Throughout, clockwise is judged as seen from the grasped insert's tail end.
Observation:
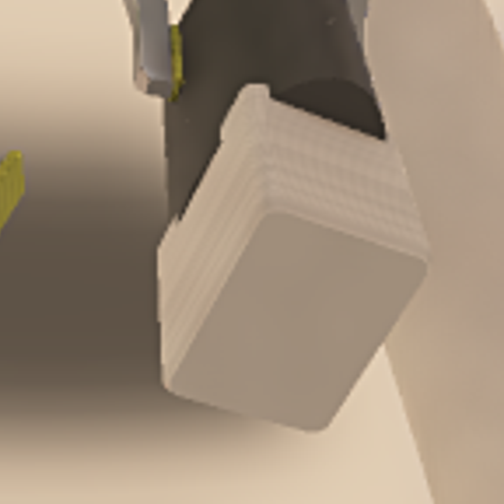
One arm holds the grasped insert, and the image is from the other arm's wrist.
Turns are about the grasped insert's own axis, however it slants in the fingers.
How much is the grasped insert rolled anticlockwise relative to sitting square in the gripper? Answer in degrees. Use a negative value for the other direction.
+10.3
